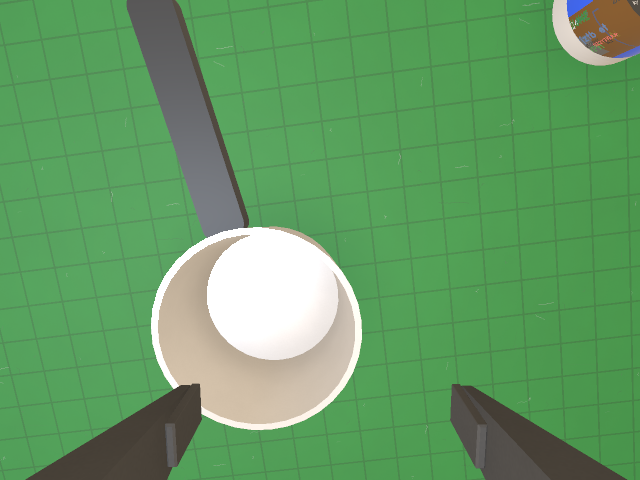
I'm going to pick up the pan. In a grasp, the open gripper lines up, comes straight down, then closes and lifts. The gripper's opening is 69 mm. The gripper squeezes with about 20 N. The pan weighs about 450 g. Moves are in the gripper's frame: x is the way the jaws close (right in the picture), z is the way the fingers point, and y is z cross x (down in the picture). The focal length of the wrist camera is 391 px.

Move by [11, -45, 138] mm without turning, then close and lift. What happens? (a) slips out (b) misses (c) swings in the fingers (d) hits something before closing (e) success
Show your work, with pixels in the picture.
Open fingertips: [287, 208] and [400, 208]
Their height above the table: 25 mm
Way in: a finger hits the pan at [263, 228].
Answer: d

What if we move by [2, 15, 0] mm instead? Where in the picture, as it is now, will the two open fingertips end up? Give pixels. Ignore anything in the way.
[210, 450] and [455, 451]

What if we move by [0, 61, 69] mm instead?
[252, 441] and [398, 442]

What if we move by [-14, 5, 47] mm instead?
[204, 348] and [376, 348]

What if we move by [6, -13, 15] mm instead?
[233, 335] and [456, 335]
